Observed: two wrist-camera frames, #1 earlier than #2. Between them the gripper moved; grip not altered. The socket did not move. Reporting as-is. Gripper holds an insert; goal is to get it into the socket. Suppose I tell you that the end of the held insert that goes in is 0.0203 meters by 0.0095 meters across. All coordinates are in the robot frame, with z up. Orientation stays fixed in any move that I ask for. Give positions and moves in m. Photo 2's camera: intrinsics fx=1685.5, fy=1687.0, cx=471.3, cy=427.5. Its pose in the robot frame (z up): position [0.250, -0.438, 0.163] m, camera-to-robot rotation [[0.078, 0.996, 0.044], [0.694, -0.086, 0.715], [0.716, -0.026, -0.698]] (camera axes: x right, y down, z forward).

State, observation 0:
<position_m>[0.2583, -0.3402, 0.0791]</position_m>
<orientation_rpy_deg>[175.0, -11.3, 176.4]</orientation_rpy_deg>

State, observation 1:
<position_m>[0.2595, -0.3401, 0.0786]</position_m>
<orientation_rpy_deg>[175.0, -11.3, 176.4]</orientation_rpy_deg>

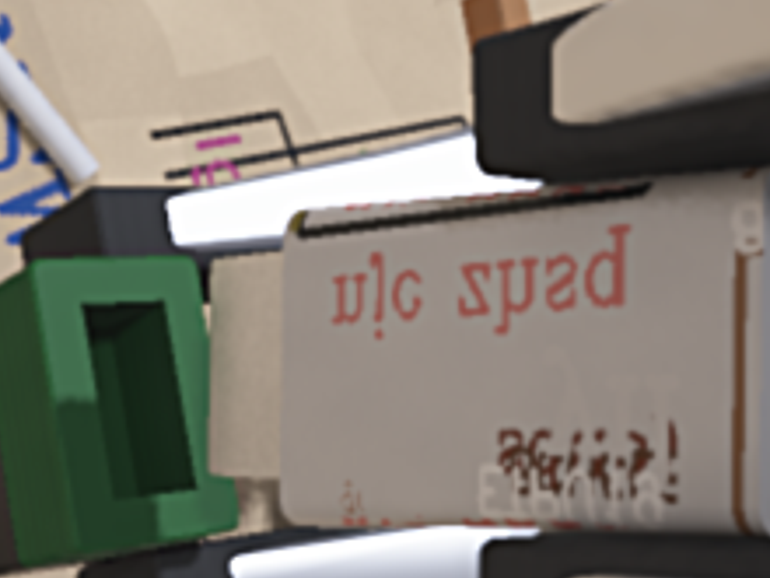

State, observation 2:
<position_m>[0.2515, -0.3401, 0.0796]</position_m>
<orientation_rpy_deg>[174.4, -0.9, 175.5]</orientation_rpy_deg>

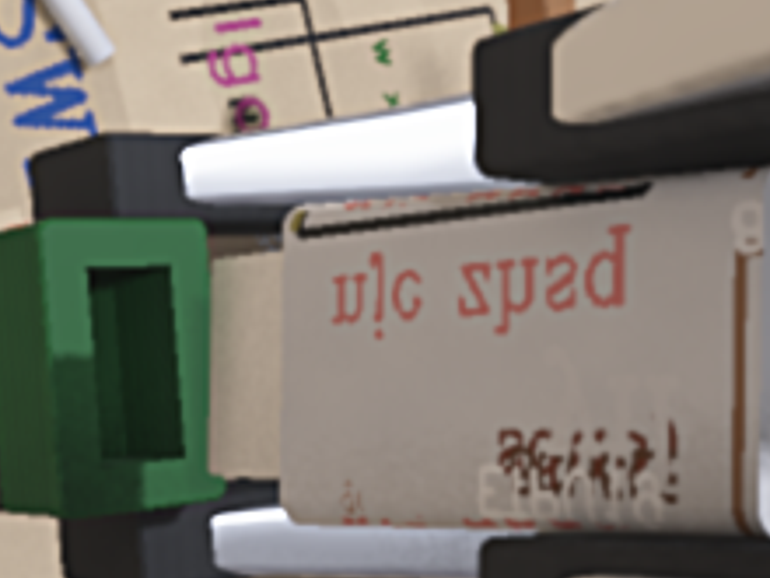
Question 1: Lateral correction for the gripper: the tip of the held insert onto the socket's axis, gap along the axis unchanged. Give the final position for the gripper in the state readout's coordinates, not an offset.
[0.2504, -0.3416, 0.0795]
